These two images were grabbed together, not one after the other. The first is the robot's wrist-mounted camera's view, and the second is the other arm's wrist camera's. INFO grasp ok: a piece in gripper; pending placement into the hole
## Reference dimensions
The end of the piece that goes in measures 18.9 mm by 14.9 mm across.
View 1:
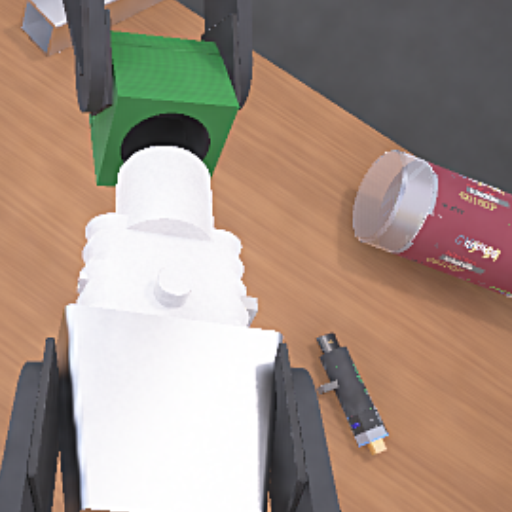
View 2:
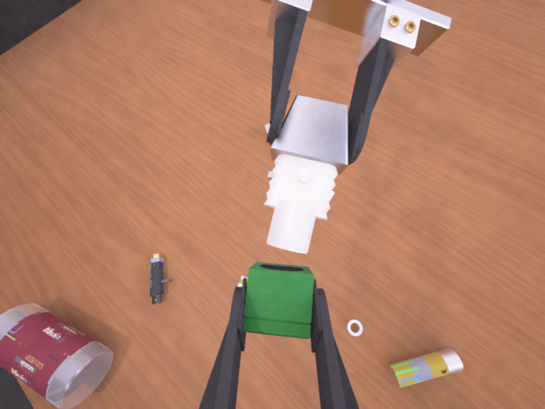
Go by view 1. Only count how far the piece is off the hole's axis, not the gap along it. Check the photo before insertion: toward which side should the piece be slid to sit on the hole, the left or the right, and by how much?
The right, 1.8 mm

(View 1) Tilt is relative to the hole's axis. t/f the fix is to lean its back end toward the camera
false

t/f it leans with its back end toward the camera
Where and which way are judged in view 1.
true

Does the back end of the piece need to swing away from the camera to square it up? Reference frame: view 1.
Yes

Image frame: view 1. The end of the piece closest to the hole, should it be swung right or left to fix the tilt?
It should be swung left.

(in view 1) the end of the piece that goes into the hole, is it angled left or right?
right
